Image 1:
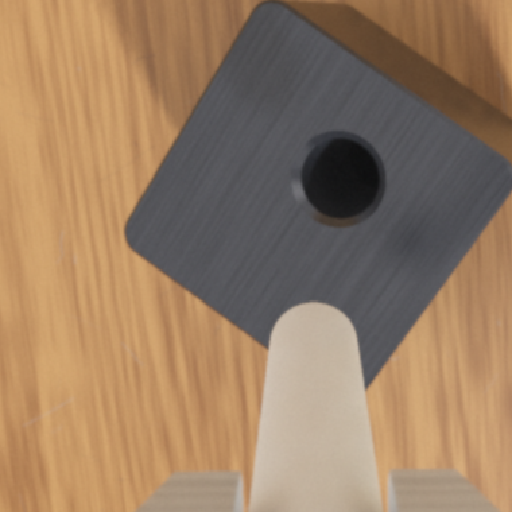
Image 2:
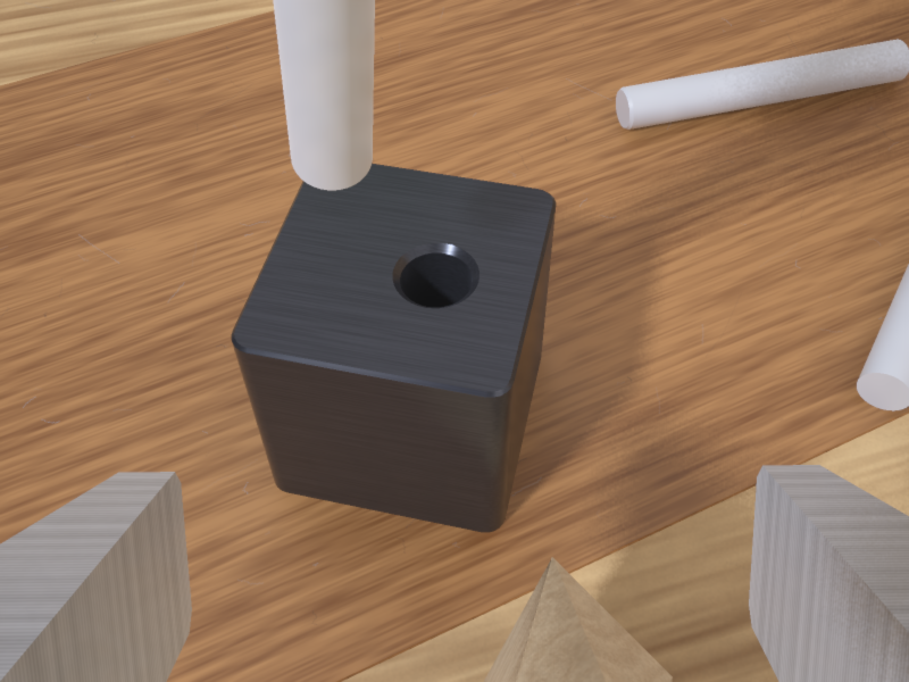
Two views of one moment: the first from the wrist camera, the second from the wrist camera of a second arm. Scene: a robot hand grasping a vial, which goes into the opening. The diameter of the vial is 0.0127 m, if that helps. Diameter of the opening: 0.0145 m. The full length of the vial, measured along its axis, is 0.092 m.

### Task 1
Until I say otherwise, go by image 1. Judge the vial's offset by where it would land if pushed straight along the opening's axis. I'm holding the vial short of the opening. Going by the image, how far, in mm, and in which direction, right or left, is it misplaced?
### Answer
6.0 mm, right
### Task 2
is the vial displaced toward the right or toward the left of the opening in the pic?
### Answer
toward the right
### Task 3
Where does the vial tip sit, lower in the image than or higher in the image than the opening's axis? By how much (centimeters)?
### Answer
1.85 cm lower
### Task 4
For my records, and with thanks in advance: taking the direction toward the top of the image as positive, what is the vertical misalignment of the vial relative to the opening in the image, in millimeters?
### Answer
-18.5 mm
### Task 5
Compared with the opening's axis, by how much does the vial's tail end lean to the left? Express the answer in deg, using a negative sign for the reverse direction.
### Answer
-14.5
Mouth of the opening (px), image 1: (338, 179)
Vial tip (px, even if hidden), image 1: (313, 343)
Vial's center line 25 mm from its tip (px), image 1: (314, 395)
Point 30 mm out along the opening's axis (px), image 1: (293, 204)
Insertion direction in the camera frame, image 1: [0.25, -0.24, 0.94]
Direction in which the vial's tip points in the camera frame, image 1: [0.00, -0.24, 0.97]
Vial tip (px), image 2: (332, 159)
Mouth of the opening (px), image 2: (436, 274)
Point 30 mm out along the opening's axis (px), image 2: (431, 159)
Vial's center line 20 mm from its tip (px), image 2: (328, 76)
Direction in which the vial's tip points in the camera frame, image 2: [-0.09, 0.41, 0.91]
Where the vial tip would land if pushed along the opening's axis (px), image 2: (355, 323)
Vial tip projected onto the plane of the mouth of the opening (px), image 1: (370, 283)
